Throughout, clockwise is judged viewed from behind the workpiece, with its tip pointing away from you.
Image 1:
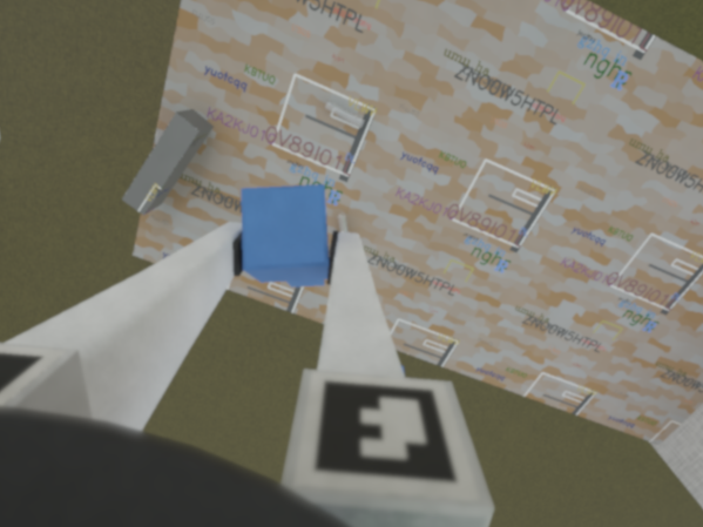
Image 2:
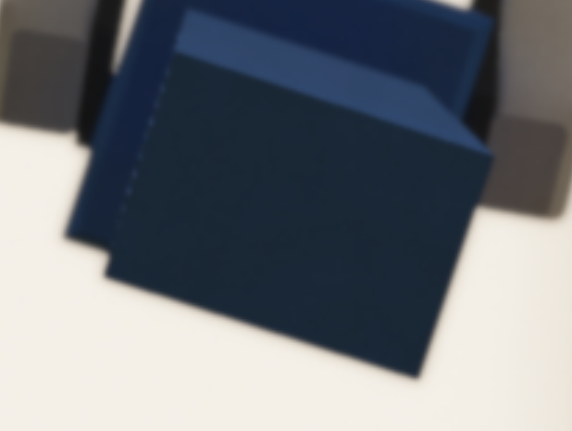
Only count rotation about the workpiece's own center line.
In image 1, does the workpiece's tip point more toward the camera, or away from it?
Away
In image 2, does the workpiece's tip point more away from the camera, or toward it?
Toward
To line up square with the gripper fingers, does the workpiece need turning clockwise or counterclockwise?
Clockwise
